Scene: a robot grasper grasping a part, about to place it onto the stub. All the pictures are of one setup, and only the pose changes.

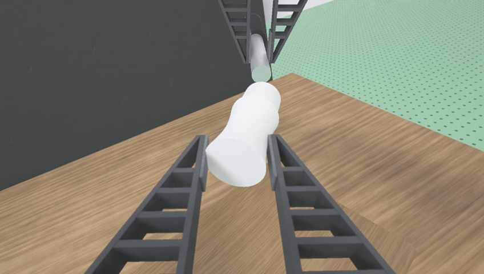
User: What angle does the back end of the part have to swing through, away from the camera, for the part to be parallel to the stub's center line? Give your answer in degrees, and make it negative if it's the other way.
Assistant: +8.4
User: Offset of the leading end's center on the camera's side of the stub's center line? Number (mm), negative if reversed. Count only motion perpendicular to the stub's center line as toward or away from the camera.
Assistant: -0.1
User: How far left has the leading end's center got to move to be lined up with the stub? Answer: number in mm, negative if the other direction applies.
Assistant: -1.8

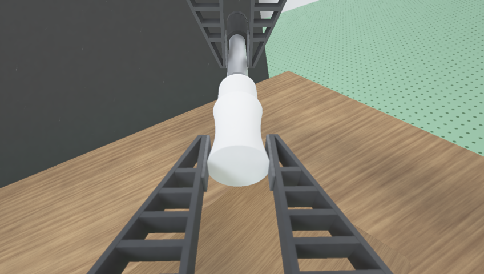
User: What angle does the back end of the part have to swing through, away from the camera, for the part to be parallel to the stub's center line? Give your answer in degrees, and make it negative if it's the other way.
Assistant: 0.0
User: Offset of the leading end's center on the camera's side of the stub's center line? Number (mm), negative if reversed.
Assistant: 0.0
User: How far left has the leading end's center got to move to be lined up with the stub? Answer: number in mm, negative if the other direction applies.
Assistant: 0.0
